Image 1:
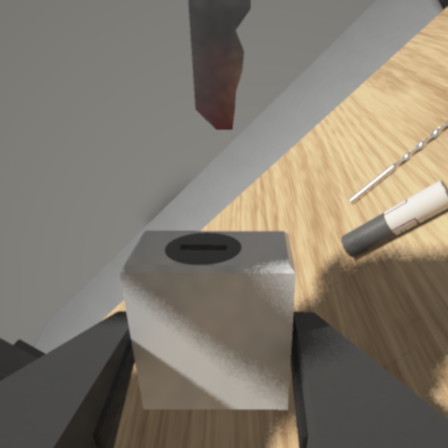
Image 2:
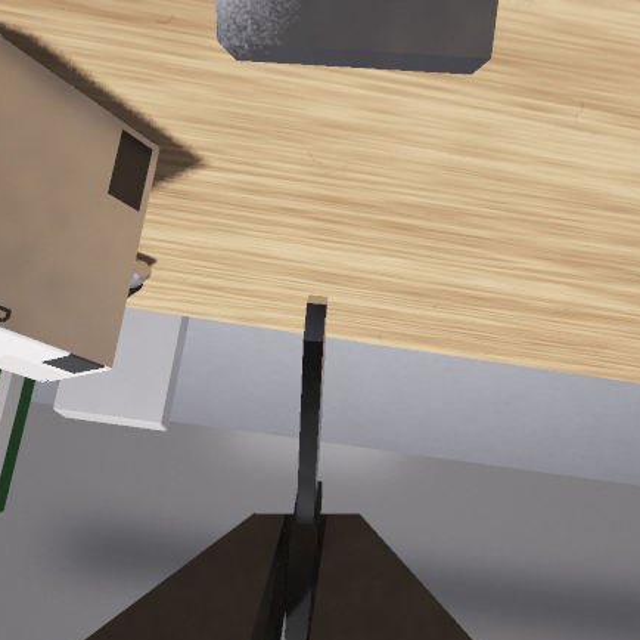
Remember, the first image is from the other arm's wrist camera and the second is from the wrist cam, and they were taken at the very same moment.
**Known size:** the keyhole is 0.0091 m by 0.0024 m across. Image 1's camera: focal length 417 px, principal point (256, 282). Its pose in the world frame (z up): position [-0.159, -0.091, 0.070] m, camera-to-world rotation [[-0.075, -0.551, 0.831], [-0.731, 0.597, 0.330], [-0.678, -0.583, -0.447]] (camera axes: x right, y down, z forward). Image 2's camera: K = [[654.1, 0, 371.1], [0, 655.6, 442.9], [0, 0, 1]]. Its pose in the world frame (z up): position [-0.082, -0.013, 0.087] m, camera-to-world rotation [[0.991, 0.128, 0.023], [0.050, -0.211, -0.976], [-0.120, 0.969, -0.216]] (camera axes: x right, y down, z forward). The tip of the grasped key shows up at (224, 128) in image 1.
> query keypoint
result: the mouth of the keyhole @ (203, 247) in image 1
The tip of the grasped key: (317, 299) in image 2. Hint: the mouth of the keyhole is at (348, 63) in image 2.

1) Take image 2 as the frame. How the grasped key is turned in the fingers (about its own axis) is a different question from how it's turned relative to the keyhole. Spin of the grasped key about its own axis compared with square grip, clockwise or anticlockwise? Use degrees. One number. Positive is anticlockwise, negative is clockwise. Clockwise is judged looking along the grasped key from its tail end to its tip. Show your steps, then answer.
Across its tip, its midline runs from (307, 298) to (327, 300)
Square in the fingers, that would run from (307, 298) to (327, 300)
So it's rolled about 0°
Final answer: 0
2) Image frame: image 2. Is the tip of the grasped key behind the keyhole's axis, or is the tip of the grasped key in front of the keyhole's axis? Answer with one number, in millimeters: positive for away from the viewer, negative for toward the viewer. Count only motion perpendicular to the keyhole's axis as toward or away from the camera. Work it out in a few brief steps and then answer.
Image 2: tip at (317, 299), keyhole at (348, 63)
Image 1: tip at (224, 128), keyhole at (203, 247)
Let g be the gap along the axis, d the offset away from image 2's camera, and s the offset to the right in image 2
s ≈ -2.5 mm
In image 2 it looks 22.3 mm out along the axis: 1.0 g - 0.02 d = 22.3
In image 1 it looks 4.6 mm across the axis (right is positive): 0.99 d + 0.16 s = 4.6
Solving: g = 22.4 mm, d = 5.1 mm
Final answer: 5.1
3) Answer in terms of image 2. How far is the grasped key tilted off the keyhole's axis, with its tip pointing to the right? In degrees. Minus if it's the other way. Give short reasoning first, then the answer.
Tip at (317, 299)
30 mm back along its center line: (306, 519)
If it were straight, that would be at (315, 519)
The difference has a component of 8.6 px to the left
At about 7.59 px/mm, that's 8.6 / 7.59 = 1.1 mm
Its tail end leans asin(1.1 / 30) = 2° that way, so its tip points to the right
Final answer: 2
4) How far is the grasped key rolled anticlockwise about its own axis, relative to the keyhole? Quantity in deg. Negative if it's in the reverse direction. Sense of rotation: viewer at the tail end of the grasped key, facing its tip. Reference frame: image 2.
1
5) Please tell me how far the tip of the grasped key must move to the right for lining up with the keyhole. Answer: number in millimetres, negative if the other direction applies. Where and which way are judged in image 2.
2.5
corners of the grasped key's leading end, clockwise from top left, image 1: (216, 126), (232, 126), (232, 129), (216, 129)
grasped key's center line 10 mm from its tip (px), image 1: (222, 58)
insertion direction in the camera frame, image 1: [-0.01, 0.87, 0.49]
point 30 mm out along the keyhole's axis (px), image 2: (338, 383)
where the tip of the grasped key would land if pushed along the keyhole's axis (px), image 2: (319, 60)
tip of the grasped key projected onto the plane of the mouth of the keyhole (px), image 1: (228, 253)
